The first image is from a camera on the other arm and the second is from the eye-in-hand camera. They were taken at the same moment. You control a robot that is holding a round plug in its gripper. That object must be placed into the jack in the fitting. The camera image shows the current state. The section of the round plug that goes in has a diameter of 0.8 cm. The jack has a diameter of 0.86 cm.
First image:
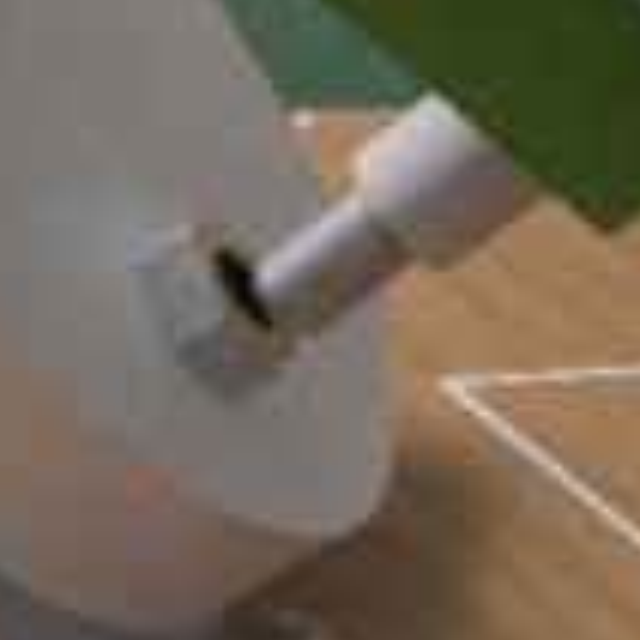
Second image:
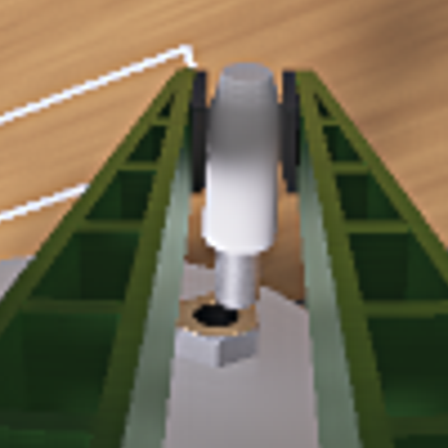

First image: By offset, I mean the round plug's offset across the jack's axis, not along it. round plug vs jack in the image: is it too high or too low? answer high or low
low

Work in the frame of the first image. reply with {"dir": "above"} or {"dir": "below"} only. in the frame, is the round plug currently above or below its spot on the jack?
{"dir": "below"}

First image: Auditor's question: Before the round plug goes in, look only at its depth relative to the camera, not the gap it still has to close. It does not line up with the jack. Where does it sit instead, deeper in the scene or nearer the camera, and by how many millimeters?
Nearer the camera, 2.4 mm

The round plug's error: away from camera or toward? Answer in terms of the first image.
Toward the camera.

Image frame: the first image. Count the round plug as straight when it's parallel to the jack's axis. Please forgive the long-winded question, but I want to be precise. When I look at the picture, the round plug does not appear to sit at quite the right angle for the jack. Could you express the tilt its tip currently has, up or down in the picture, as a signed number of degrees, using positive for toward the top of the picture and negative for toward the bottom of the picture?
-4°

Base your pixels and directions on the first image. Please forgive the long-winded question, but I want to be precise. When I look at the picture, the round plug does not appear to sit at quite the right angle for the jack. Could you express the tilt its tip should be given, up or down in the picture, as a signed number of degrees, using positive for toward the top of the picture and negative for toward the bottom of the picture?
+4°

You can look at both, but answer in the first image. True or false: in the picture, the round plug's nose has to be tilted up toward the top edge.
True
